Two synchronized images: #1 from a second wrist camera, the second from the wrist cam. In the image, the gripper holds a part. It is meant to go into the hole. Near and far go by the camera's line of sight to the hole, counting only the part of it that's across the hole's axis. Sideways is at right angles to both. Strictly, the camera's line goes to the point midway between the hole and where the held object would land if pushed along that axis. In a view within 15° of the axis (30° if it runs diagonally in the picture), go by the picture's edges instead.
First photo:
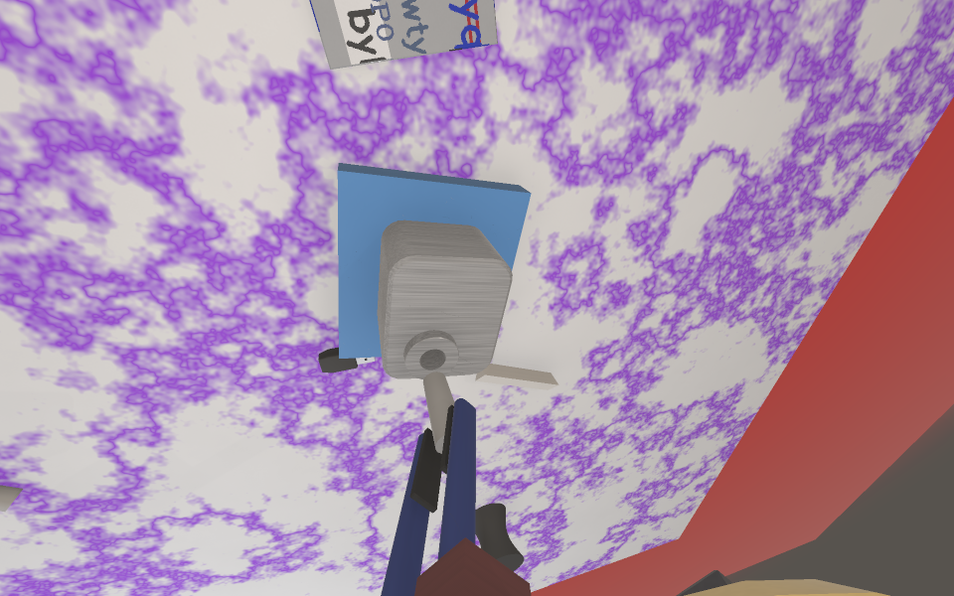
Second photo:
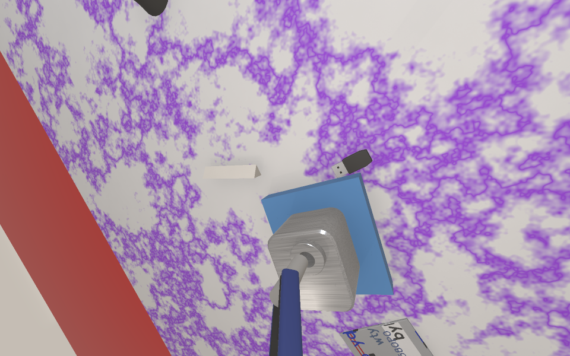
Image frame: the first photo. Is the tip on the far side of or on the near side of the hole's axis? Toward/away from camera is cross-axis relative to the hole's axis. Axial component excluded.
far side
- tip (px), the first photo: x=434, y=380
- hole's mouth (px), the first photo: x=432, y=359
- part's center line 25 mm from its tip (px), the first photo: x=445, y=421
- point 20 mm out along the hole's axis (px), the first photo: x=441, y=388
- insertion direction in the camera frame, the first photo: [-0.28, -0.51, 0.81]
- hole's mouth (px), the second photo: x=306, y=259
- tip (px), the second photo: x=300, y=261
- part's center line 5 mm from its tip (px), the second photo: x=298, y=265
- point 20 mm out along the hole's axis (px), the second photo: x=297, y=277
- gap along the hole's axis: 9.5 mm
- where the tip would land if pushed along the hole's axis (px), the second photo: x=304, y=253
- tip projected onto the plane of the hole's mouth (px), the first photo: x=431, y=367
